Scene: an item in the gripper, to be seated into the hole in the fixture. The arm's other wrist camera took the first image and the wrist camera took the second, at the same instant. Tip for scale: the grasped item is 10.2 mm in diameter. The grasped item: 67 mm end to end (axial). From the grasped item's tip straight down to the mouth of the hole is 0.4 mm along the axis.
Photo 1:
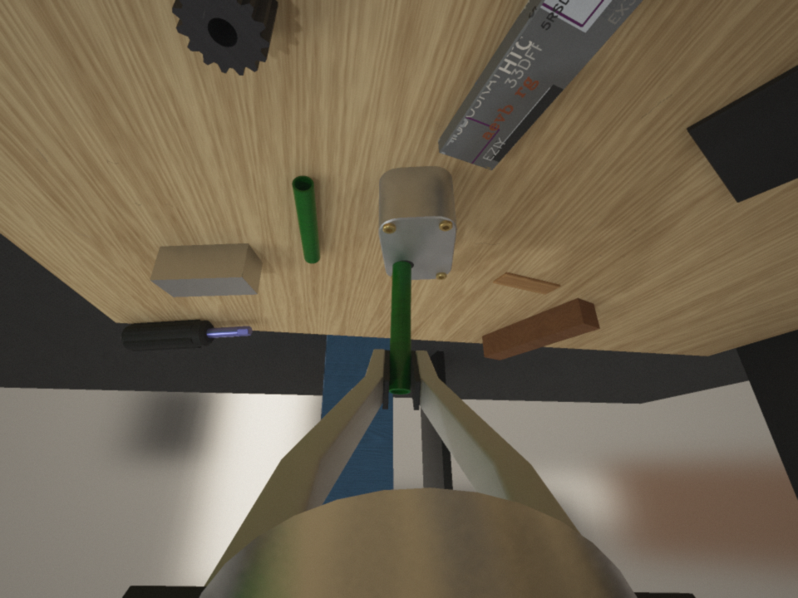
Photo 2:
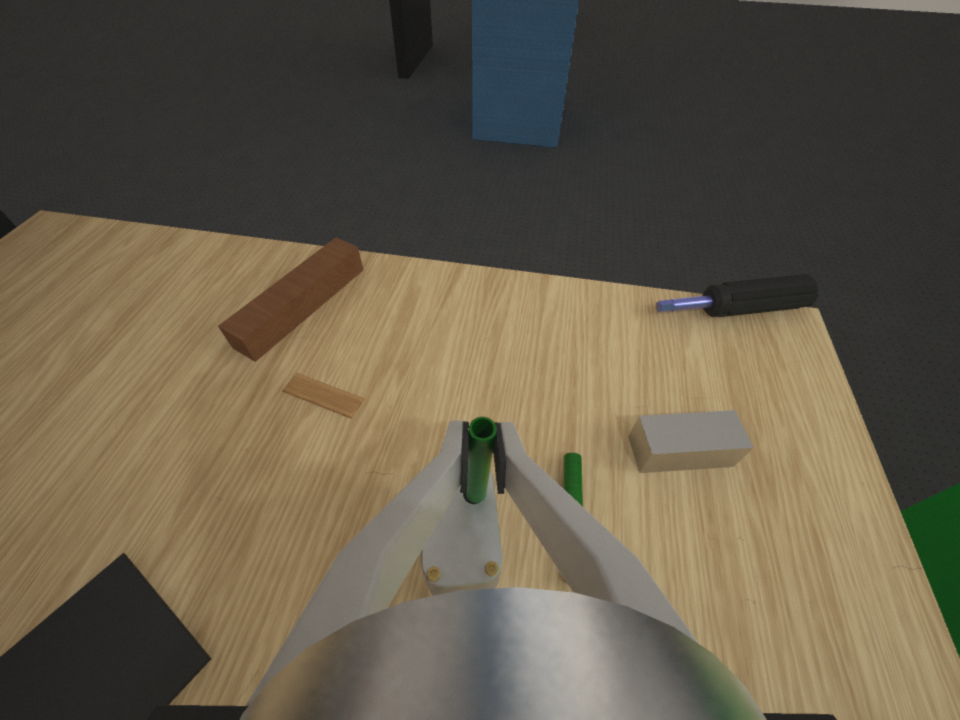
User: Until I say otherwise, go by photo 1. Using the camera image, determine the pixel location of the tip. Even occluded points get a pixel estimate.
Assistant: [401, 266]

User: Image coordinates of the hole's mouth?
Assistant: [404, 265]

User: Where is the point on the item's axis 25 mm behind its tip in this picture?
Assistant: [401, 308]

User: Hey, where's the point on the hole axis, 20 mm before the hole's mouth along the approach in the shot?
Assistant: [404, 299]

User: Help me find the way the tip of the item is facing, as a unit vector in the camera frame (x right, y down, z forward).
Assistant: [0.02, -0.89, 0.46]

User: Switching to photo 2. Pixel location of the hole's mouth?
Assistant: [473, 493]

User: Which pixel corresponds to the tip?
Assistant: [476, 492]

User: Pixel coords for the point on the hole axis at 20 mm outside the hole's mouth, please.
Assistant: [473, 476]

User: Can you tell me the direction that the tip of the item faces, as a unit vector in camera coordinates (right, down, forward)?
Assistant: [-0.04, 0.59, 0.81]

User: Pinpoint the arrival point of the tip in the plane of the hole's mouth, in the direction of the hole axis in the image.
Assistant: [476, 492]

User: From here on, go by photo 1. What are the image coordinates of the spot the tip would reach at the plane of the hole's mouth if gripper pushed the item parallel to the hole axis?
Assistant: [401, 265]

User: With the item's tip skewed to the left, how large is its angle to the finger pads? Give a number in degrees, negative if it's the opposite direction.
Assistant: 0

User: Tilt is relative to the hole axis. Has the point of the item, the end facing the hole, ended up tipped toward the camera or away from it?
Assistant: Away from it

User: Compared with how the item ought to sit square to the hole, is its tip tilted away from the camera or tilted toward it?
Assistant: Away from the camera

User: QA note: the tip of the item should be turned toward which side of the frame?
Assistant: Left

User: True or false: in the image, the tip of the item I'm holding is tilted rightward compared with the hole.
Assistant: True

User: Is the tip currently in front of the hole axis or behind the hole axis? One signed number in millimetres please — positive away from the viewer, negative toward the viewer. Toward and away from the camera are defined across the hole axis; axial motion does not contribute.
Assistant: 0.3

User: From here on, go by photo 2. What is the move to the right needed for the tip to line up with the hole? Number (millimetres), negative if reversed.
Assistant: -1.2
